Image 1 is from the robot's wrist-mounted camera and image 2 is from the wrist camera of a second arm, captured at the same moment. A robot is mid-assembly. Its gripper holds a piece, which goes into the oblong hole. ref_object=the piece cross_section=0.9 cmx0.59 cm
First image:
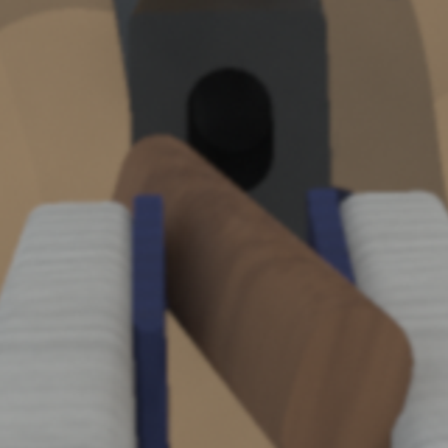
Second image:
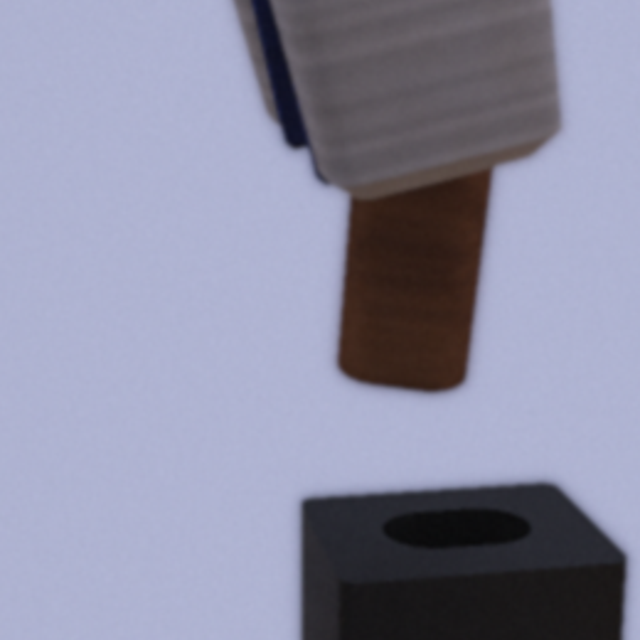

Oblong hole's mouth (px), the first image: [230, 131]
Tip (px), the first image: [152, 196]
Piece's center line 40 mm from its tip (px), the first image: [317, 367]
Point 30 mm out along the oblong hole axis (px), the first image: [222, 233]
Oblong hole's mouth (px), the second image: [457, 527]
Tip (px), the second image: [401, 368]
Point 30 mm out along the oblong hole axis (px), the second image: [468, 72]
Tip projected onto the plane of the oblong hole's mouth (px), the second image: [399, 501]
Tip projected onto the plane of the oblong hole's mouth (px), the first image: [159, 165]
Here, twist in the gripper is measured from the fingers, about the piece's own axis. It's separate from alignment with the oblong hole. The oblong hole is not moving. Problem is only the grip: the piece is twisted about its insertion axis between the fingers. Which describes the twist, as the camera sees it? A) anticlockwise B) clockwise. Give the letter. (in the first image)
B
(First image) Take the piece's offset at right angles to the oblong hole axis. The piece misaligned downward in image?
Yes
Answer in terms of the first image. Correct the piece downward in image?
No
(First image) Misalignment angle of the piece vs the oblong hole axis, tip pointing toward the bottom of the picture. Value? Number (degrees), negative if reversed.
+1.2
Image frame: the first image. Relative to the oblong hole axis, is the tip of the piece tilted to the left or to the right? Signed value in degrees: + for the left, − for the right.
+15.7
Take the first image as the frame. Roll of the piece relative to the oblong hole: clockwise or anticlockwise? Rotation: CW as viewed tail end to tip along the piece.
Clockwise
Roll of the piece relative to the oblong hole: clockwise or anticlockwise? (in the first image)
Clockwise
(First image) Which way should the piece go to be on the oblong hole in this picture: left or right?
right
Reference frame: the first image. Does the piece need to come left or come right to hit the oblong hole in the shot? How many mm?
Right, 6 mm
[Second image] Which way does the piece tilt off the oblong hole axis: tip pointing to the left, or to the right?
Left
